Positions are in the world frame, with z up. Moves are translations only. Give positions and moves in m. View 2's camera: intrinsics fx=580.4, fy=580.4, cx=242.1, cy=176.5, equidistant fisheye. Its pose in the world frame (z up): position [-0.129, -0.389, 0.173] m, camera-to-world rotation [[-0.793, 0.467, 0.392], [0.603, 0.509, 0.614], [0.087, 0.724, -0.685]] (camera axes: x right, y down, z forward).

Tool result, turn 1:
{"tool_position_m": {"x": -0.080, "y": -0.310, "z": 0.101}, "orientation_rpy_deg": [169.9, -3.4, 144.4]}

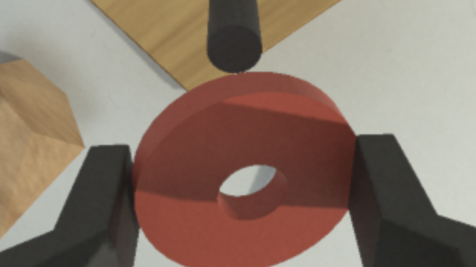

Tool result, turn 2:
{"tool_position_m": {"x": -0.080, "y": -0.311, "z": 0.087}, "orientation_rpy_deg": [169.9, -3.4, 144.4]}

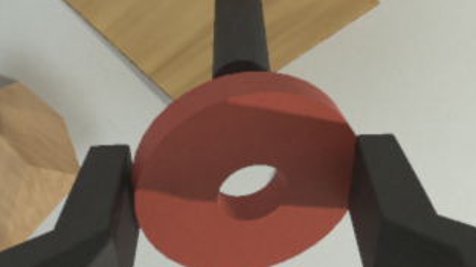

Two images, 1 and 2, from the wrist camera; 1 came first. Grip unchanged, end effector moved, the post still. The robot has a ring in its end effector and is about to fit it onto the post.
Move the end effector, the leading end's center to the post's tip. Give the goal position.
{"x": -0.087, "y": -0.319, "z": 0.071}

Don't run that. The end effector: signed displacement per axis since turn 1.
{"x": 0.000, "y": -0.001, "z": -0.014}

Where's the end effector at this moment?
{"x": -0.080, "y": -0.311, "z": 0.087}

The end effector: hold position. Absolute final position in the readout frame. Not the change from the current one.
{"x": -0.080, "y": -0.311, "z": 0.087}
